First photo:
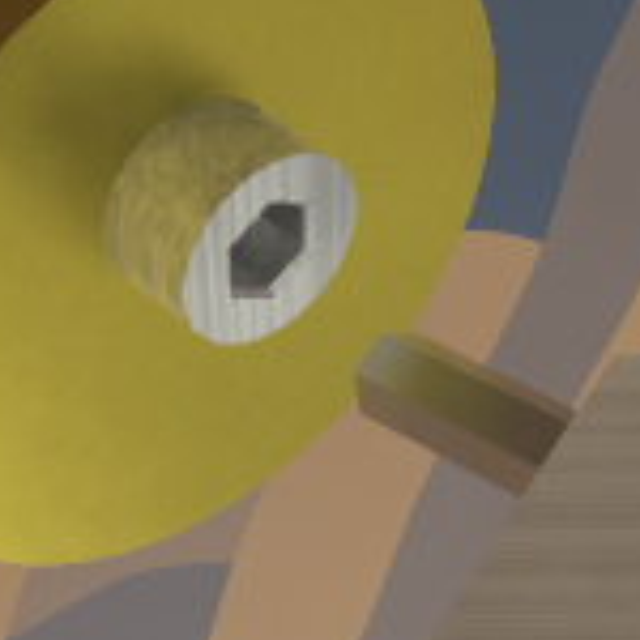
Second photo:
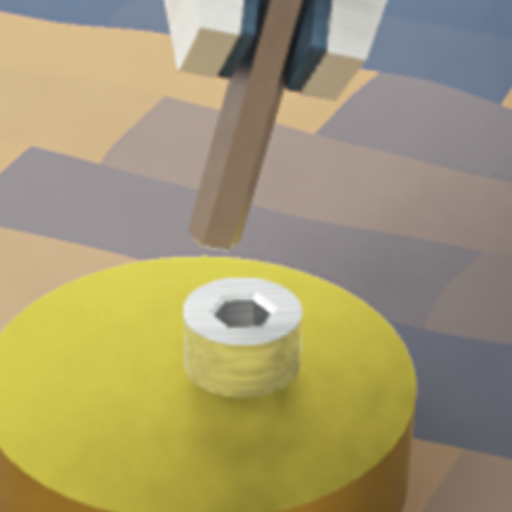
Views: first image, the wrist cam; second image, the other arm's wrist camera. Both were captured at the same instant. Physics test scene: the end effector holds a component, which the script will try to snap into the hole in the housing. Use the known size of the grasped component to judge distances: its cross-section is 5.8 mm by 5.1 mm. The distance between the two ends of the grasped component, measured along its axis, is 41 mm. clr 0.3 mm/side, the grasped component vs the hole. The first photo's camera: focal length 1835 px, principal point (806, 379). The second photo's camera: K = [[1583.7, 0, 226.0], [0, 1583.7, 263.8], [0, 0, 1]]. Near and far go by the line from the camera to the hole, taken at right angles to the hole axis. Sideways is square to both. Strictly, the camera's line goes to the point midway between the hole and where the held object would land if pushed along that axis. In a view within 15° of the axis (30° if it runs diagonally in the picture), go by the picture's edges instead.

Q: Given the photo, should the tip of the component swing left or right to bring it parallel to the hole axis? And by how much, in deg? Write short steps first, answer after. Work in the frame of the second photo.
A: Tip at (213, 238)
20 mm back along its center line: (260, 69)
If it were straight, that would be at (213, 68)
The difference has a component of 48.0 px right
At about 10.01 px/mm, that's 48.0 / 10.01 = 4.8 mm
Its back end leans asin(4.8 / 20) = 14° that way, so its tip points left
Answer: 14° right
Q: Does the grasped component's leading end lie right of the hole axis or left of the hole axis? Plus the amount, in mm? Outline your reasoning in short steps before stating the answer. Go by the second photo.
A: Tip at (213, 238), hole at (242, 310)
Gap along the axis ≈ 9.5 mm
Pushed straight in, it lands at (213, 312)
Its miss has a component of 28.9 px left
Scale that way ≈ 9.11 px/mm
Offset = 28.9 / 9.11 = 3.2 mm
Answer: 3.2 mm left
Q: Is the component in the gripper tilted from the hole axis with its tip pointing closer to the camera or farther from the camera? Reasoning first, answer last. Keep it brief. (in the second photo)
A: If it were straight, the component would be seen about 58° from end-on
It's seen about 62° from end-on
Its back end leans 62 - 58 = 4° farther from the camera, so its tip points closer to the camera
Answer: Closer
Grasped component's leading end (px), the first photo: (386, 371)
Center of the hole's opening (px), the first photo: (273, 250)
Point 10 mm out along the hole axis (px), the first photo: (391, 336)
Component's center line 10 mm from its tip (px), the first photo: (505, 431)
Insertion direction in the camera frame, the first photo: [-0.78, -0.52, 0.35]
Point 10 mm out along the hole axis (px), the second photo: (243, 232)
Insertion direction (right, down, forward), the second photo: [0.00, 0.84, 0.54]
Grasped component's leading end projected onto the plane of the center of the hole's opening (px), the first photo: (276, 289)
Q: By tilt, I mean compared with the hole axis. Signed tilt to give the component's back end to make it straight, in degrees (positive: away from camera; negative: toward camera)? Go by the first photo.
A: +12°
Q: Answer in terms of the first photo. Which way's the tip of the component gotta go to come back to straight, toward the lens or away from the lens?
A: Toward
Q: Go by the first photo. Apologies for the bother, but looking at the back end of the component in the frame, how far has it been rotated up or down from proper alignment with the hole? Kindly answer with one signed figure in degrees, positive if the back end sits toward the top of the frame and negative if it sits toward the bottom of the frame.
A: +7°
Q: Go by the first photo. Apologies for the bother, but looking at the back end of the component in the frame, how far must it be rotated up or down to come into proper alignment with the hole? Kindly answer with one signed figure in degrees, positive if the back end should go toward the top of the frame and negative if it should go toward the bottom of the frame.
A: -7°
